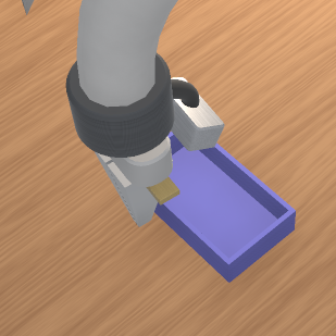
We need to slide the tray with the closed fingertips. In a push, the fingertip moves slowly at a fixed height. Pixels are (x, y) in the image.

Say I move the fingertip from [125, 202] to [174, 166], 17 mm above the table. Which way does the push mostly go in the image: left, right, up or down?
right

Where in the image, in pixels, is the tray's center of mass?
[208, 200]

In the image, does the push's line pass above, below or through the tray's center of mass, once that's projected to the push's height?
Above it

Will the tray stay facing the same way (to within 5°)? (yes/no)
no
